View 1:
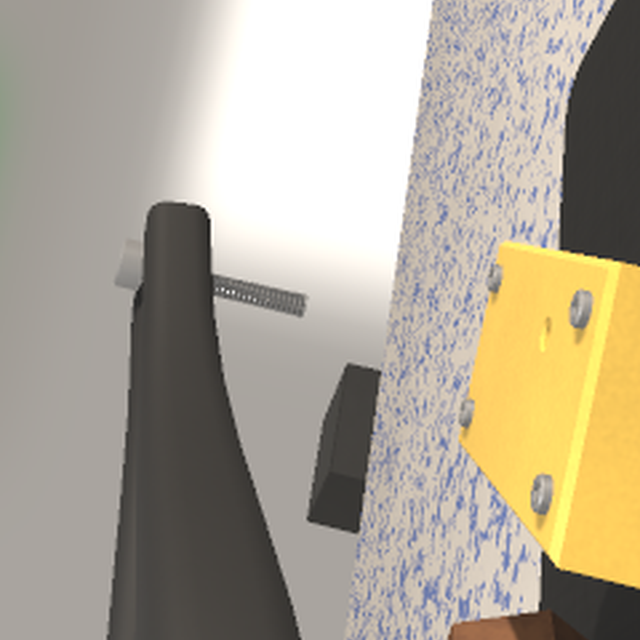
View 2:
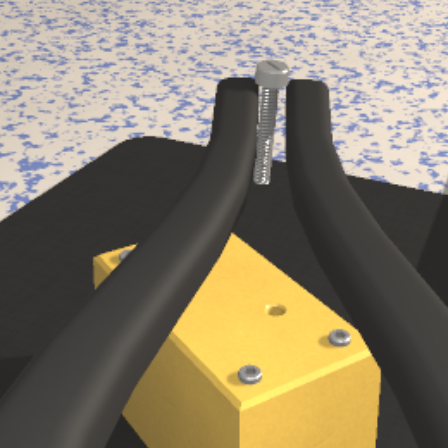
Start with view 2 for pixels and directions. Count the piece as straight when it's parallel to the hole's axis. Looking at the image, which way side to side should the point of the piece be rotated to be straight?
Right
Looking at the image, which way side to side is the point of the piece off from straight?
Left
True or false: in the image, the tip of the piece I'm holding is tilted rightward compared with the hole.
False
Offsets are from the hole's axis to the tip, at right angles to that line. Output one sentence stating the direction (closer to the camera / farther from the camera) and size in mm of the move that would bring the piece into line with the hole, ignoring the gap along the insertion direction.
Move it 1.0 mm farther from the camera.
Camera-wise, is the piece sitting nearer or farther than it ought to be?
nearer
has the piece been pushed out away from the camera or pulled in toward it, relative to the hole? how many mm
pulled in toward the camera, 1.0 mm
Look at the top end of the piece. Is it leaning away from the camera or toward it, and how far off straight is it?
Toward the camera, 4 degrees
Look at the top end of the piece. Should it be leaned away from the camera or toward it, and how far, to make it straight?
Away from the camera, 4 degrees
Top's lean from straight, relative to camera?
4° toward the camera.
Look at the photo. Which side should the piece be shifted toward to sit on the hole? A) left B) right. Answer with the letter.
B
